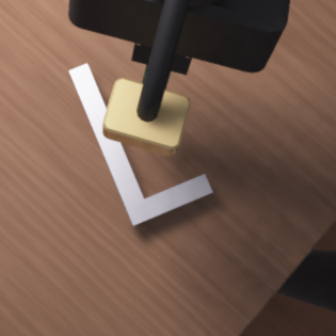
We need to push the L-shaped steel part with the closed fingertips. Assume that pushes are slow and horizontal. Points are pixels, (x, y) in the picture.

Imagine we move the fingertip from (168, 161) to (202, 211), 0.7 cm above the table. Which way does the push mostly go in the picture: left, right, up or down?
down

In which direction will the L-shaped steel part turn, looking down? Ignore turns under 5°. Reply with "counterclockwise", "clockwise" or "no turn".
clockwise
